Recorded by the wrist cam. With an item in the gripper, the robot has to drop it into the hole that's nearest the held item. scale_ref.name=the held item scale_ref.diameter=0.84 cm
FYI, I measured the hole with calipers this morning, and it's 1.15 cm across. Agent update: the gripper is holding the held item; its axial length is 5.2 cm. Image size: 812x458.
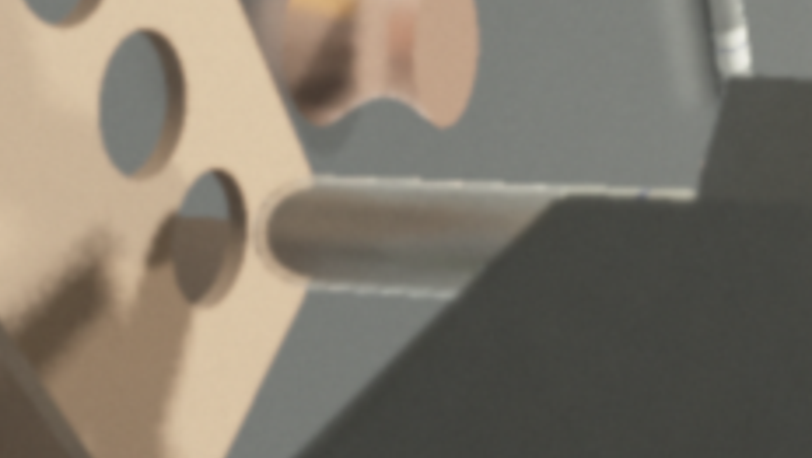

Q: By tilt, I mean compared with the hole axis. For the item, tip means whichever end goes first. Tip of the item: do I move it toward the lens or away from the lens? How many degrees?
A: Toward the lens, 9°

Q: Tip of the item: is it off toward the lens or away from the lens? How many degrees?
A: Away from the lens, 9°

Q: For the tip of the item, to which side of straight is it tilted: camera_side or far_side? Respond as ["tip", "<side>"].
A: ["tip", "far_side"]

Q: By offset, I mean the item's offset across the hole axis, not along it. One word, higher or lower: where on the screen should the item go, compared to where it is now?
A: lower

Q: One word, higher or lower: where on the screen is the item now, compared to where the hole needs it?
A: higher

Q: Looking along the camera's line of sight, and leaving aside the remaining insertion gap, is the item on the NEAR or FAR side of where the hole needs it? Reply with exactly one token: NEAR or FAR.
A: NEAR

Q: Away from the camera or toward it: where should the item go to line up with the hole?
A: Away from it

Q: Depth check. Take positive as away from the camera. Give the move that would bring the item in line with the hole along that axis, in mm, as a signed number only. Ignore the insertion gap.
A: +5.0
